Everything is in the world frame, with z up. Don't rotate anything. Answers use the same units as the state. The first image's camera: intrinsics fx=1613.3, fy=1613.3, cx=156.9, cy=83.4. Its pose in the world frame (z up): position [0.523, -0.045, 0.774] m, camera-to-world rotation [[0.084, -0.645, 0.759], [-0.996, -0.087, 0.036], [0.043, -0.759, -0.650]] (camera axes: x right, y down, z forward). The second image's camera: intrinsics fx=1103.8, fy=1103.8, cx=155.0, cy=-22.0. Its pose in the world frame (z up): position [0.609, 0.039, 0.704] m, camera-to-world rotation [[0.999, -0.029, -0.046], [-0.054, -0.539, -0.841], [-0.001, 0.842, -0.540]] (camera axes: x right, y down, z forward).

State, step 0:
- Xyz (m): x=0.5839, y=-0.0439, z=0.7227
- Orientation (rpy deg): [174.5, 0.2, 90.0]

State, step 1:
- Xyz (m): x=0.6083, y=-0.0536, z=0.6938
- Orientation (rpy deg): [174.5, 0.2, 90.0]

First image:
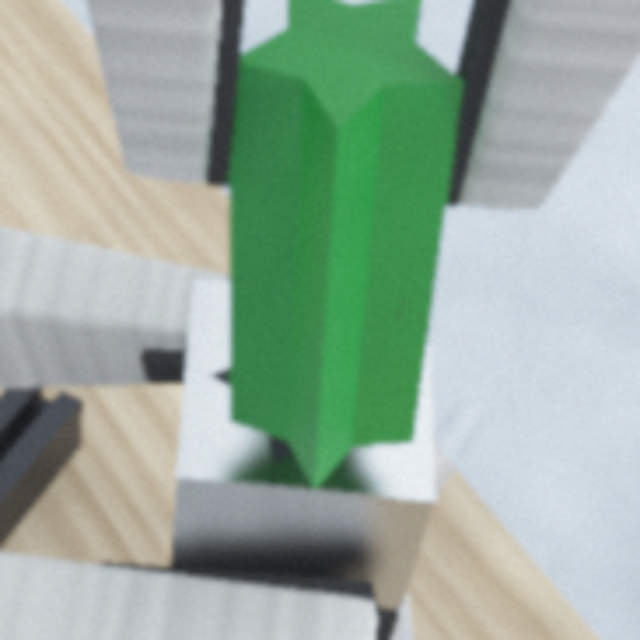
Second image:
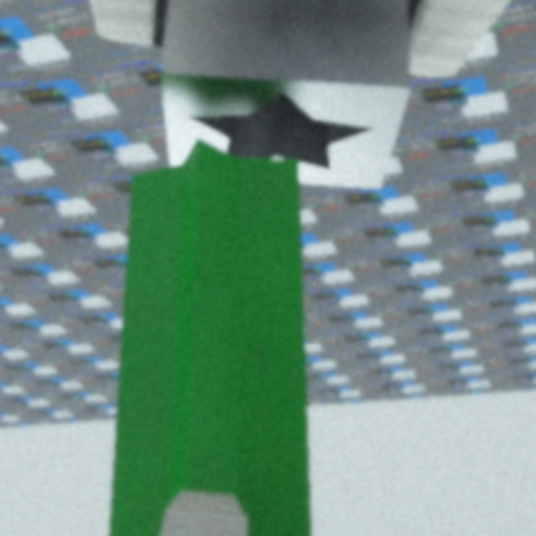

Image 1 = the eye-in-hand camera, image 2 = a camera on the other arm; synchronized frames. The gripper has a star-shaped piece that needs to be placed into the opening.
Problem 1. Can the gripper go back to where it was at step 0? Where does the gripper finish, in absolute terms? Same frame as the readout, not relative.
x=0.5839, y=-0.0439, z=0.7227
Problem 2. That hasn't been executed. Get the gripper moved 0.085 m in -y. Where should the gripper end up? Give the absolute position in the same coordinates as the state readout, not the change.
x=0.6083, y=-0.1386, z=0.6938
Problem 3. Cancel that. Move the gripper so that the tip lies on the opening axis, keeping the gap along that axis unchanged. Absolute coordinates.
x=0.6134, y=-0.0526, z=0.6943
